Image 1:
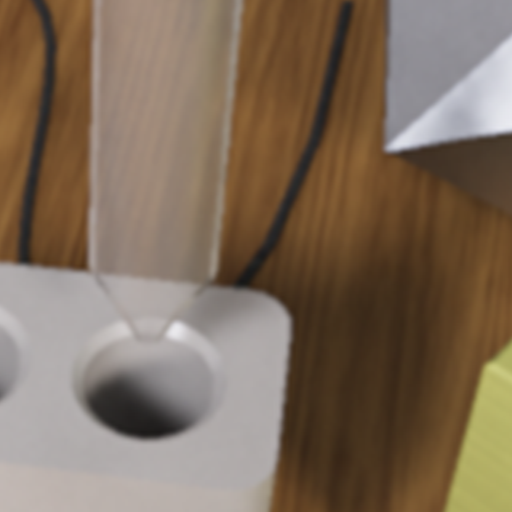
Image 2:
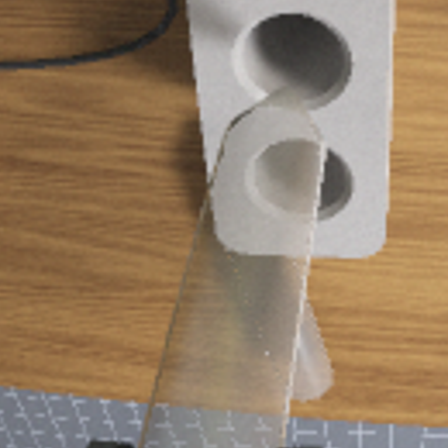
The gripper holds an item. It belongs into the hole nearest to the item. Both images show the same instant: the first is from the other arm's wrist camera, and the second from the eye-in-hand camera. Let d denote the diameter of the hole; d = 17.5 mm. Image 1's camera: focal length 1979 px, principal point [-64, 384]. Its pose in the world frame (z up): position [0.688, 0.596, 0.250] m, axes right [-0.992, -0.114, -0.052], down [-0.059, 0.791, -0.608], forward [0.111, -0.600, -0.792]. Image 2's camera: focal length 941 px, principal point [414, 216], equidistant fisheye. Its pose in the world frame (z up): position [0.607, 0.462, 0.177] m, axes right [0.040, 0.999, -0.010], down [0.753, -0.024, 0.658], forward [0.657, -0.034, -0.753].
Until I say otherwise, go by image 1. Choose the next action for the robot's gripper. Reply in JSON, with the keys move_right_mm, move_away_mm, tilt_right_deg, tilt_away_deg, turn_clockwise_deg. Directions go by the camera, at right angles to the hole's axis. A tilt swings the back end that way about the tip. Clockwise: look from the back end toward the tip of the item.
{"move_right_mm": 0.3, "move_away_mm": 0.1, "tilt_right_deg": 0, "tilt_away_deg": -1, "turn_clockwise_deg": 0}
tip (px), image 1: [148, 332]
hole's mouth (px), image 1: [148, 378]
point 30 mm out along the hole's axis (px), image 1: [157, 224]
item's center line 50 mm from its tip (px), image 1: [165, 34]
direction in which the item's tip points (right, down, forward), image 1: [0.05, 0.62, 0.79]
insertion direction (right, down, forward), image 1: [0.05, 0.61, 0.79]
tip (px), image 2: [285, 96]
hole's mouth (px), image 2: [292, 62]
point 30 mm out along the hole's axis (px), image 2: [268, 174]
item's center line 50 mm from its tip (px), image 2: [234, 332]
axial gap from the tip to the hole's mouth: 10 mm
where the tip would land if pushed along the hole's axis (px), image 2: [292, 64]
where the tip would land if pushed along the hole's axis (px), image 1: [146, 378]
